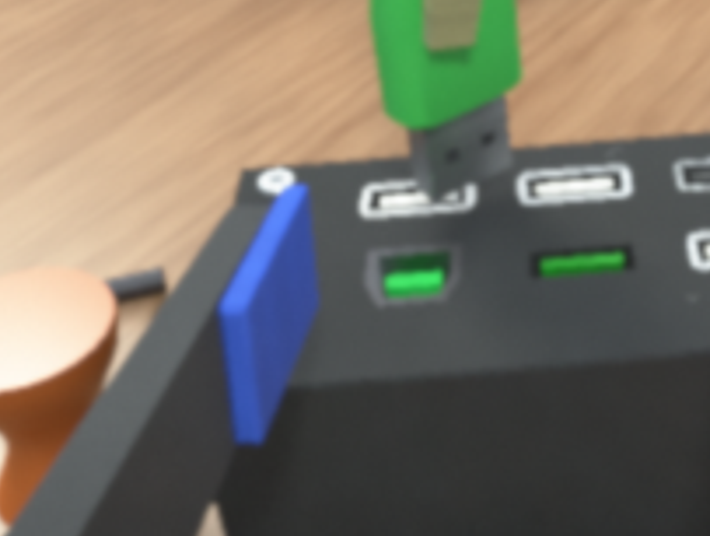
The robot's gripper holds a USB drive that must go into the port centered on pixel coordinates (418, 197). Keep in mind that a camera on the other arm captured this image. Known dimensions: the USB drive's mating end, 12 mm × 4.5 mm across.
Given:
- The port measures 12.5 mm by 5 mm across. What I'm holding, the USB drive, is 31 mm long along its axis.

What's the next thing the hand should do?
Roll the USB drive 35° clockwise, as seen from its rear end. Move the USB drive 6.0 mm to the left and 2.2 mm further from the camera. Then guide it straight in.

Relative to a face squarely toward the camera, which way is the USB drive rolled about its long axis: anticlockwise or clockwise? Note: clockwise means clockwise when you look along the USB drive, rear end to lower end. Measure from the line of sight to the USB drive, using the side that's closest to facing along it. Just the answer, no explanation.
anticlockwise

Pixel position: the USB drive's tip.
[464, 177]

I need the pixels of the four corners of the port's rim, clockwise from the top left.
[369, 189], [467, 181], [467, 205], [366, 213]

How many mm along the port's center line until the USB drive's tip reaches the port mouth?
3.6 mm

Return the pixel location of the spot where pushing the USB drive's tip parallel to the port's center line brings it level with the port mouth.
[467, 200]

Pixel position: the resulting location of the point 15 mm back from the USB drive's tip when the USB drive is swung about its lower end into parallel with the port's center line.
[451, 74]

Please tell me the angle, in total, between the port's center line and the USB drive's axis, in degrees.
0°
